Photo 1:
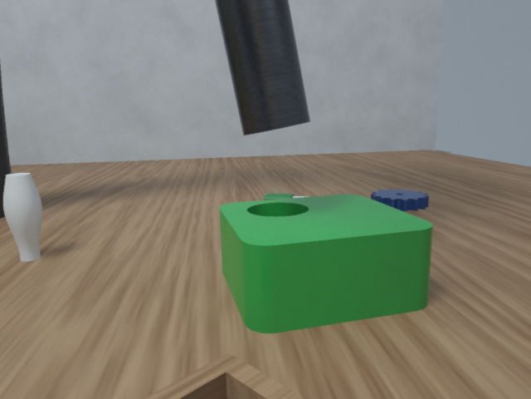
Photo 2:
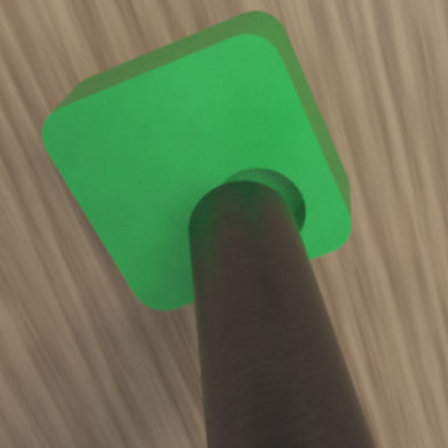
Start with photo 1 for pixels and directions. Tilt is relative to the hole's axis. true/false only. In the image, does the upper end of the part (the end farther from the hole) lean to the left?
true
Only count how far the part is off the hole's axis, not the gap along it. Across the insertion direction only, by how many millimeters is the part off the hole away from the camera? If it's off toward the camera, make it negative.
-12.0 mm
